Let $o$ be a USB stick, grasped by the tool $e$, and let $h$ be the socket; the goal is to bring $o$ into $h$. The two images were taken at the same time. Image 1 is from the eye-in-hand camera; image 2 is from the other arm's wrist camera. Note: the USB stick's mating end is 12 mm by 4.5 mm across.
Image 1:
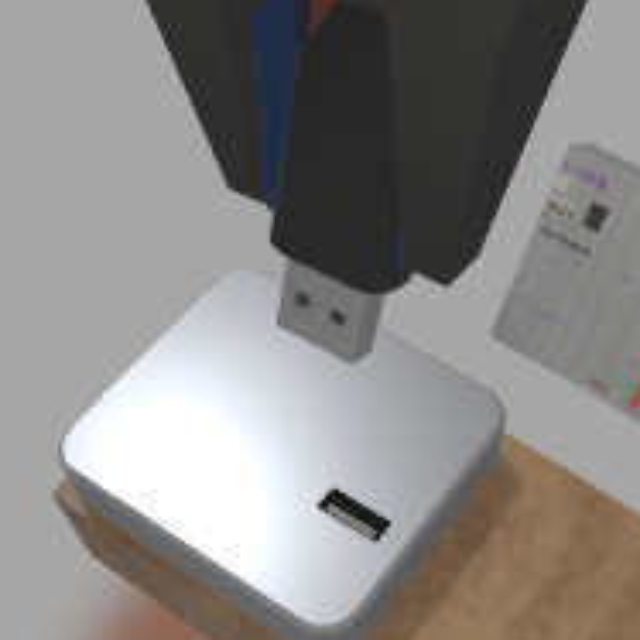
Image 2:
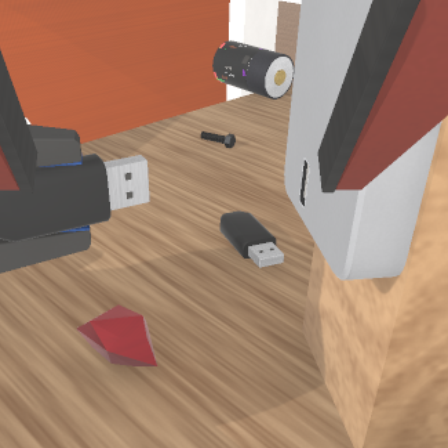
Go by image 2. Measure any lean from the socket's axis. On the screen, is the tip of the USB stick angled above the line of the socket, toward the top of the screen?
Yes
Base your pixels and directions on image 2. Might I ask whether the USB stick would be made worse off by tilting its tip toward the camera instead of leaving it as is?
No
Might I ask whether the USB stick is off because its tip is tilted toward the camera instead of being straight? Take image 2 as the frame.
No
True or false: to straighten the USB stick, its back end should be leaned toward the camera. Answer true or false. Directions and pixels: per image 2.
false
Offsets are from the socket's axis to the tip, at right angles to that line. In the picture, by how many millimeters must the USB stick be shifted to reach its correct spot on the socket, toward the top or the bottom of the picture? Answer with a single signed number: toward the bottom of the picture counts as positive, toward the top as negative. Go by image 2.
+3.7 mm
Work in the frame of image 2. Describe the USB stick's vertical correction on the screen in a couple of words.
Move it down
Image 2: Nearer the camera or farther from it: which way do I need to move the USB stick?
Farther from it.
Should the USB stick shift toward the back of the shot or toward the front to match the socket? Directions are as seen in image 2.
Toward the back
